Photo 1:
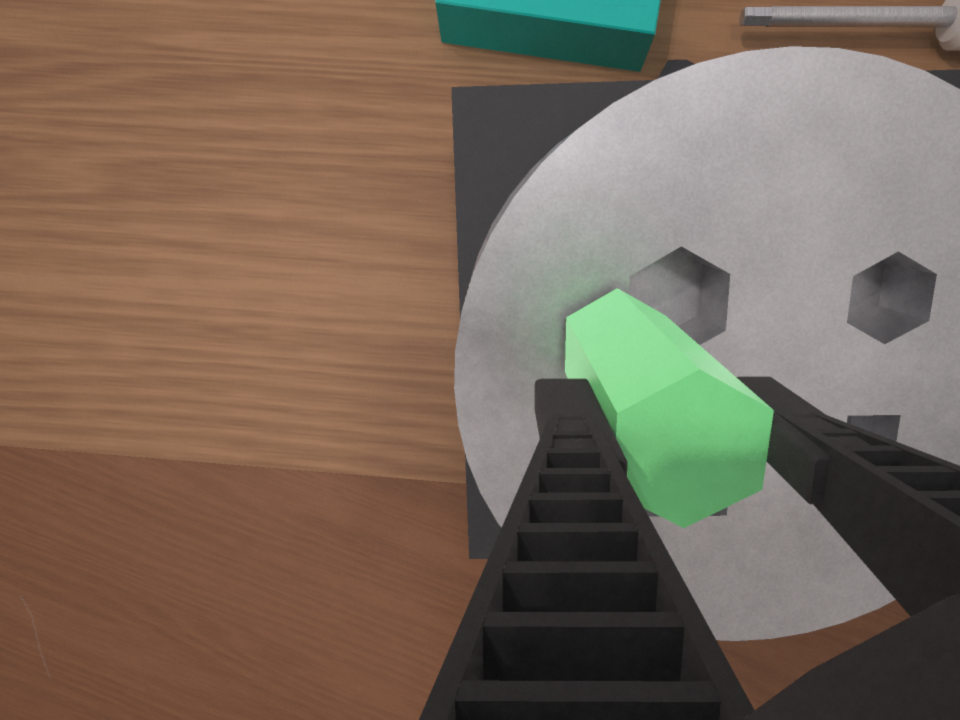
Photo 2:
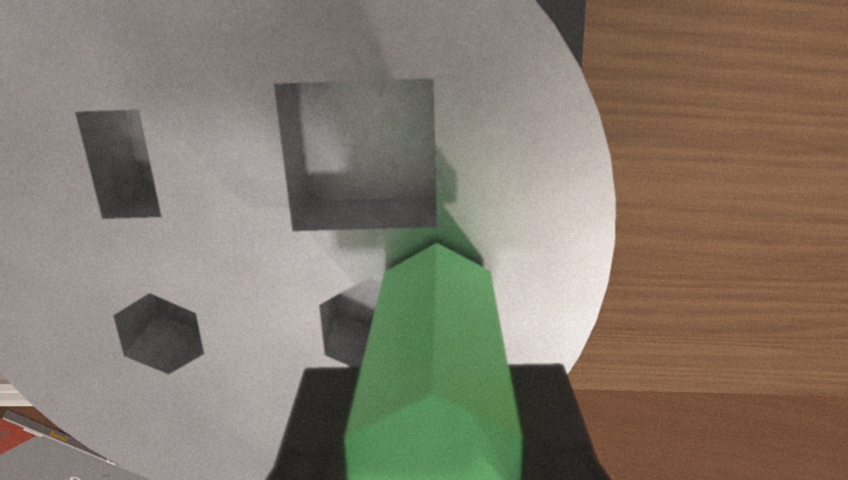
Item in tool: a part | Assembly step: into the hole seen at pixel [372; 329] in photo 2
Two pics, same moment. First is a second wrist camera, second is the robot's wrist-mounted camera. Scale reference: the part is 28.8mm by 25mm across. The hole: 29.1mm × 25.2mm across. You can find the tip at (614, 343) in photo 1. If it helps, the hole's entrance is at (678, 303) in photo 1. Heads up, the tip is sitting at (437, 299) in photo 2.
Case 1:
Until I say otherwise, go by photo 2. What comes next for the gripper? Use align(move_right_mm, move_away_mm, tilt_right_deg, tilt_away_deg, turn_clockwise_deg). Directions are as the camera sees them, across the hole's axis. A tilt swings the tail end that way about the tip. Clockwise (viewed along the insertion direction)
align(-15.4, 11.0, 2, 3, -1)
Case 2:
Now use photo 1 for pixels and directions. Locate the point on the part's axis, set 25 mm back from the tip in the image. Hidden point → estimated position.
(638, 377)
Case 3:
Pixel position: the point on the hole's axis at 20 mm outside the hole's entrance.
(703, 319)
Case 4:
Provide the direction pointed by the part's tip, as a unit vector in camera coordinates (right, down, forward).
[0.00, -0.32, 0.95]
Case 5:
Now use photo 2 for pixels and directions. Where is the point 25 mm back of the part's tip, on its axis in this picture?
(436, 353)
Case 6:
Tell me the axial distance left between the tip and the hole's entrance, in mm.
3.0
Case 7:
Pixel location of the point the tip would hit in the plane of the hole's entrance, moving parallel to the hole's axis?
(437, 293)
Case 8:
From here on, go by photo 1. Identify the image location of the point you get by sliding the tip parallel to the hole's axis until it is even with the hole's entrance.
(612, 341)
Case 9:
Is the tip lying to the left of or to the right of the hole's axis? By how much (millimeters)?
16.2 mm left
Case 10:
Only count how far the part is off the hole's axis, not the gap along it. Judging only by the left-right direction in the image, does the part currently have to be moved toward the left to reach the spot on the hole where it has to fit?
No
